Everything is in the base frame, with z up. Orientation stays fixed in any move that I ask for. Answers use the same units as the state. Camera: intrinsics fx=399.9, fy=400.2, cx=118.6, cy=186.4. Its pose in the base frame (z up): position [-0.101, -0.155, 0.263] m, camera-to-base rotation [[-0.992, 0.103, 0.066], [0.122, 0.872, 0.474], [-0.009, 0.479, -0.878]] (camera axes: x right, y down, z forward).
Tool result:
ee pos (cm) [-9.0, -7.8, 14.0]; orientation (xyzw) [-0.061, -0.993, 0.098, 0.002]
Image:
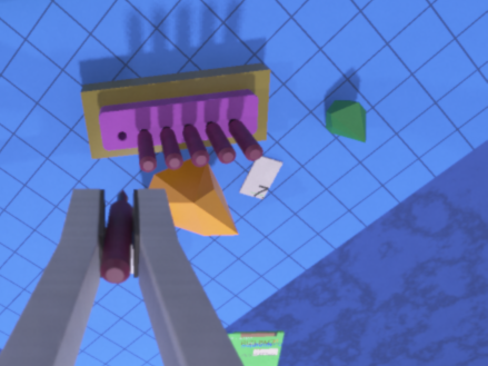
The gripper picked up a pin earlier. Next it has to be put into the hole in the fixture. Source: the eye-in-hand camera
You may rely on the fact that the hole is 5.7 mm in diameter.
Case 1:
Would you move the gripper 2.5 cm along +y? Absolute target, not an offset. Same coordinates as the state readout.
[-9.0, -5.3, 14.0]
